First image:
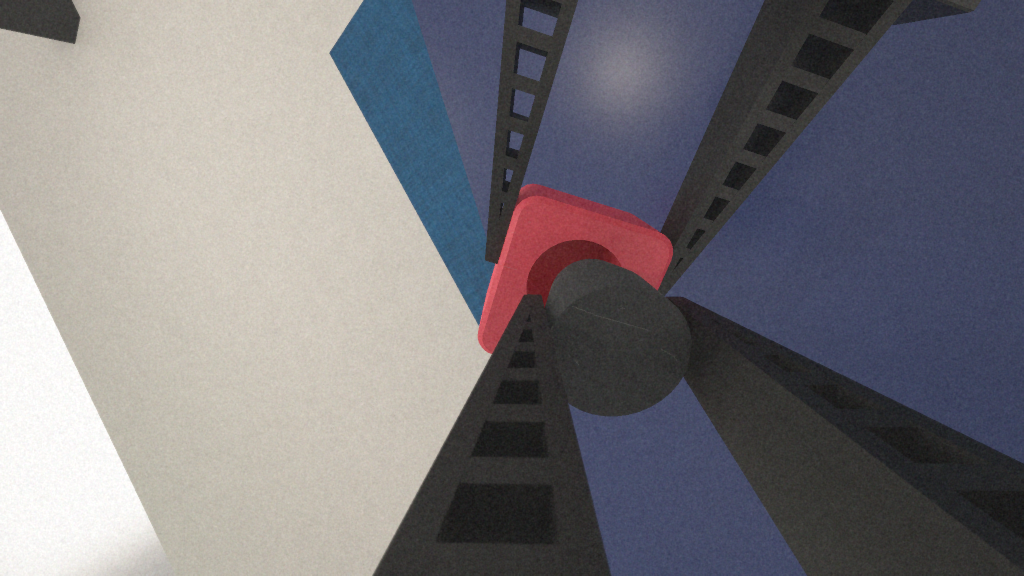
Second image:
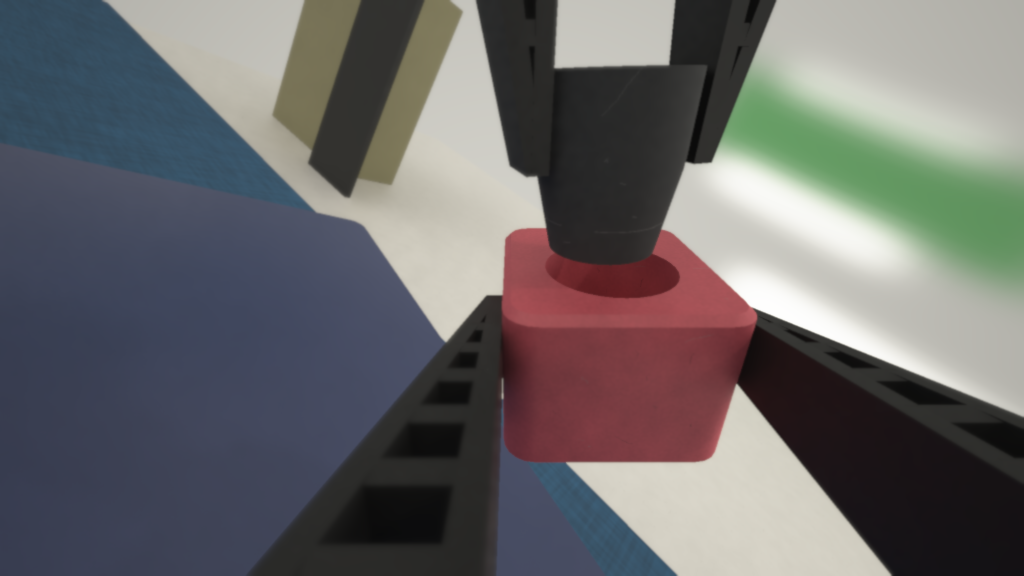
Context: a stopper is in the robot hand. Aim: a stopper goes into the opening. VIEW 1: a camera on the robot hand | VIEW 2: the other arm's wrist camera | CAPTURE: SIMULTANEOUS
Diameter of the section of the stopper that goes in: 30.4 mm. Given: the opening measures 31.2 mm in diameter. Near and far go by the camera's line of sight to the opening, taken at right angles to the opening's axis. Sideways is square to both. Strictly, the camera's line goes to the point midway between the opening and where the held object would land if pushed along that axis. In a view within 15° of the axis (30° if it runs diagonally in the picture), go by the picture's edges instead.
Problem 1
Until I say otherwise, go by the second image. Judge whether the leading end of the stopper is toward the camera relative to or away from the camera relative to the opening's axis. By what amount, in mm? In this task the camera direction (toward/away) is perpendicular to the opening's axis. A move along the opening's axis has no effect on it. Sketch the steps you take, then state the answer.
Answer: The second image: leading end at (600, 244), opening at (610, 267)
The first image: leading end at (588, 296), opening at (575, 288)
Let g be the gap along the axis, d the offset away from the second image's camera, and s the offset to the right in the second image
s ≈ -2.9 mm
In the second image it looks 5.0 mm out along the axis: 0.92 g + 0.39 d + 0.01 s = 5.0
In the first image it looks 2.8 mm across the axis (right is positive): -0.79 d - 0.61 s = 2.8
Solving: g = 6.0 mm, d = -1.3 mm
=> toward, 1.3 mm

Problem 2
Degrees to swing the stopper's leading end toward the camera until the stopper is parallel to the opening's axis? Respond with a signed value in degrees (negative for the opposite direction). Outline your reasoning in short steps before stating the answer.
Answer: If it were straight, the stopper would be seen about 70° from end-on
It's seen about 69° from end-on
Its tail end leans 70 - 69 = 1° toward the camera, so its leading end points away from the camera
=> 1

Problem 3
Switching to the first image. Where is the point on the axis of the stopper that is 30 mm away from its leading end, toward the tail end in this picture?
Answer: (611, 342)

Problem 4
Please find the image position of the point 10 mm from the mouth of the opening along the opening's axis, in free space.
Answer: (580, 299)

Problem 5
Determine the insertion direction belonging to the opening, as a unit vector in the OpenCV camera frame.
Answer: [0.02, -0.34, 0.94]

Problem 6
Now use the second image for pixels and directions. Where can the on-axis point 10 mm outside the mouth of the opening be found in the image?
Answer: (615, 227)

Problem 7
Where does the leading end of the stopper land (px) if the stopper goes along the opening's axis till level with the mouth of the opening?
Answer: (597, 268)

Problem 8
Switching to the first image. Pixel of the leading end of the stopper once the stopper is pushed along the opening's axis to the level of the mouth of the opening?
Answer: (585, 289)

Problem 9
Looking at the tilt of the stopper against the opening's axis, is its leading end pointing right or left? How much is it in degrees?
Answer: left, 1°

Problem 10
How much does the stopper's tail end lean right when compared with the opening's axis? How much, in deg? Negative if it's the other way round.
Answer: 1

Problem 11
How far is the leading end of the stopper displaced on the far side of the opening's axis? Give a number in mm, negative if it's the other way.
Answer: 1.7

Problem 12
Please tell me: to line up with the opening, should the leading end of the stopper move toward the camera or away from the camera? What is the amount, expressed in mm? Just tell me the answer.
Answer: toward, 1.7 mm
